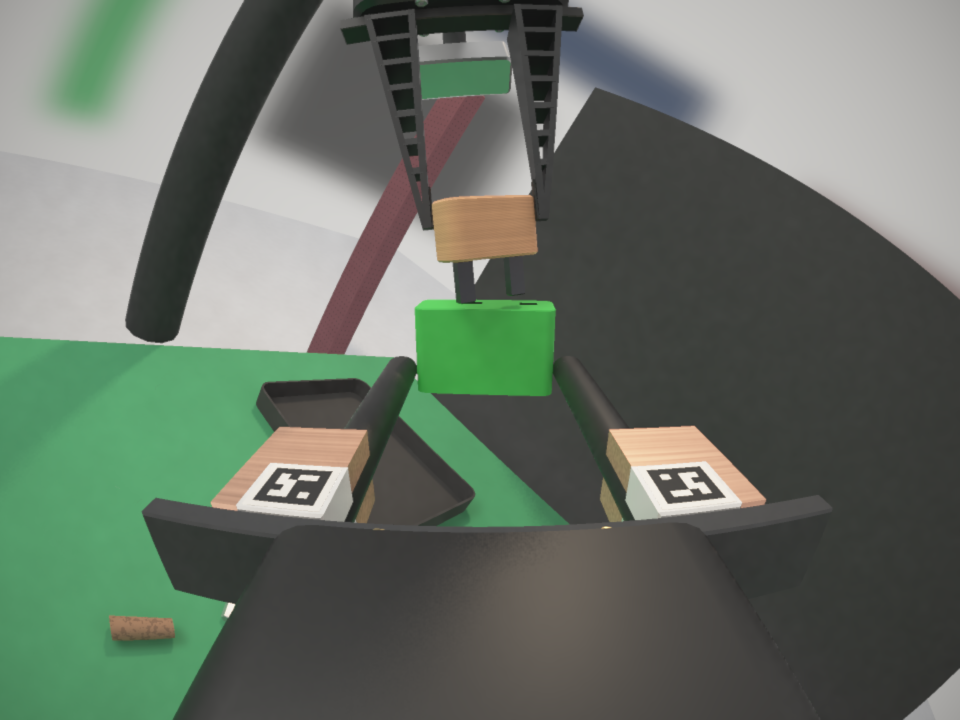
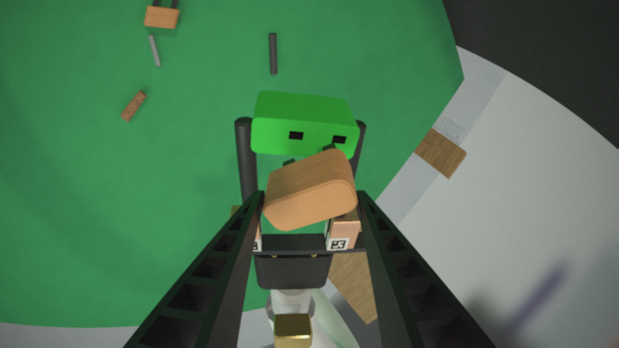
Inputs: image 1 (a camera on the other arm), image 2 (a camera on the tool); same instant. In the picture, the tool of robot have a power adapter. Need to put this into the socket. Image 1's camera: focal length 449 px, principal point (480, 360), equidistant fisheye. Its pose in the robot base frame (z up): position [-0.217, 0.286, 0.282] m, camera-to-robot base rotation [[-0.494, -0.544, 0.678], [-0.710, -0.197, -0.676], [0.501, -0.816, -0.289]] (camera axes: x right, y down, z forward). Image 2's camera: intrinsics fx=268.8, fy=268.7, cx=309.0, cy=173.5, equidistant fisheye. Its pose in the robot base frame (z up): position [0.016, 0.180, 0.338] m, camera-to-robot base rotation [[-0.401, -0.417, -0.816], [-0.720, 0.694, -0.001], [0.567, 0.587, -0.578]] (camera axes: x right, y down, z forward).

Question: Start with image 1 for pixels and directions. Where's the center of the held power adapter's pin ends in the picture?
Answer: (491, 298)

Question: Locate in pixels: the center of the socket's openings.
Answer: (500, 303)

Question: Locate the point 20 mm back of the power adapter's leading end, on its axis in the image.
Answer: (487, 246)

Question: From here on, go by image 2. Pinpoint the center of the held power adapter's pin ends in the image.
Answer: (309, 154)

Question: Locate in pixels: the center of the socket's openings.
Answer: (317, 137)

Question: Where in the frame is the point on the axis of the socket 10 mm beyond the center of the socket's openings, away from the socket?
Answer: (320, 148)

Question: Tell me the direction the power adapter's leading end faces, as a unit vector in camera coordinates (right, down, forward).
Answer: [0.00, -0.62, 0.79]

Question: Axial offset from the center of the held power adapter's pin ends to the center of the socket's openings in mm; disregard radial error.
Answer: 3 mm

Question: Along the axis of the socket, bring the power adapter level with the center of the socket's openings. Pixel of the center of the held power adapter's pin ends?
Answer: (308, 151)

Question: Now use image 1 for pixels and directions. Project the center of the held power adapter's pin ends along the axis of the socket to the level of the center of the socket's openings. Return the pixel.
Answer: (491, 307)

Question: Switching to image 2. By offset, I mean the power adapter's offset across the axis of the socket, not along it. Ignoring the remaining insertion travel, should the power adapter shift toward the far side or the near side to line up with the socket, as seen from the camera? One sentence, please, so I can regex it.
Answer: It should shift toward the near side.

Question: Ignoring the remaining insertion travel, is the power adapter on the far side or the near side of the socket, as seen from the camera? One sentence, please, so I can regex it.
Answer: It is on the far side.

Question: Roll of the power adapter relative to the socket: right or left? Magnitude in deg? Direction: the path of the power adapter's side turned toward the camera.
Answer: 34 degrees left

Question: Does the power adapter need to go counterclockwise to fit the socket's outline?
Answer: No

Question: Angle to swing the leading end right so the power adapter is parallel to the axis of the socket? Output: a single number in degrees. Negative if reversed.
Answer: -4

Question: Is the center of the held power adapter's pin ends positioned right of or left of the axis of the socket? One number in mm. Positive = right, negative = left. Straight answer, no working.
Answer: -6

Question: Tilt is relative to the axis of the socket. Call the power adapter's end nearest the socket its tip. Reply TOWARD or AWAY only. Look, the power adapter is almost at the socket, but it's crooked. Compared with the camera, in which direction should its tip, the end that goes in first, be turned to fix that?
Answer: TOWARD

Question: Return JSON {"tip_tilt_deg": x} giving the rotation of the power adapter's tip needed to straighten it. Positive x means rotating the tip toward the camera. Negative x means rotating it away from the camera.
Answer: {"tip_tilt_deg": 3}

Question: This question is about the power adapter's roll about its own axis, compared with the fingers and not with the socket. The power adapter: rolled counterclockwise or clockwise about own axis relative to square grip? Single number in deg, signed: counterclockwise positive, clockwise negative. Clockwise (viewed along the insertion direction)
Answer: 25

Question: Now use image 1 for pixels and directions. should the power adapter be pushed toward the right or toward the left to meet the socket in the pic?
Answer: toward the right

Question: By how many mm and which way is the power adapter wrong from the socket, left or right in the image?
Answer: 4 mm left

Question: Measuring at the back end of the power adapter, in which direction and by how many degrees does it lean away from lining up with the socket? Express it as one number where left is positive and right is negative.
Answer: +5°

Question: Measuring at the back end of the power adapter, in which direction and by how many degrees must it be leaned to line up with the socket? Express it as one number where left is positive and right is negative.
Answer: -5°
